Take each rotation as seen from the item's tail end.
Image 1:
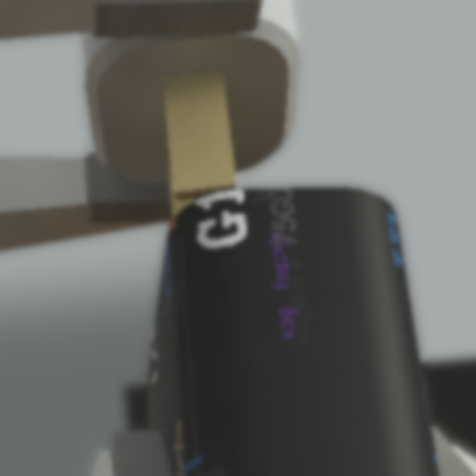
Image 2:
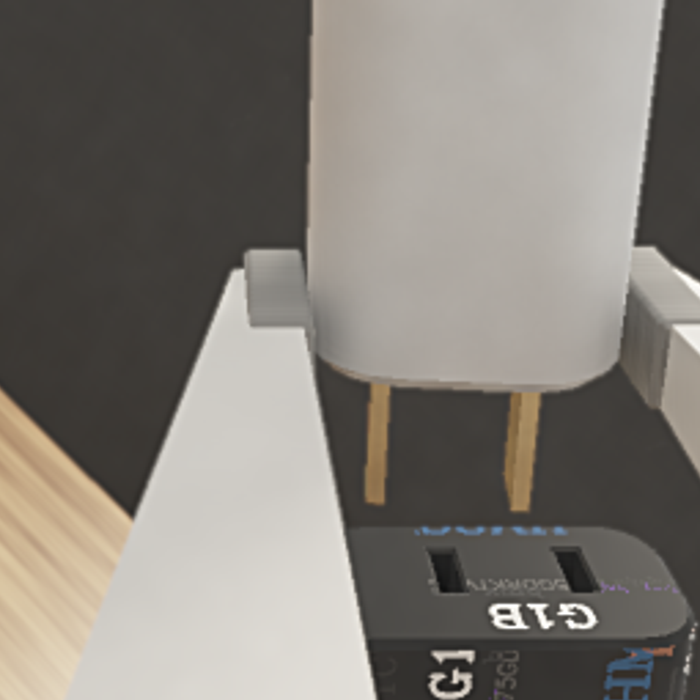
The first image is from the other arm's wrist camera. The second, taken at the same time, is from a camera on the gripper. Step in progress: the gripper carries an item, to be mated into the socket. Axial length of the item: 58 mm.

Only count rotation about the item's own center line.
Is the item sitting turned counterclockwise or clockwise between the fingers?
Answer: clockwise
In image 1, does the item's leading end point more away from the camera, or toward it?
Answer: toward
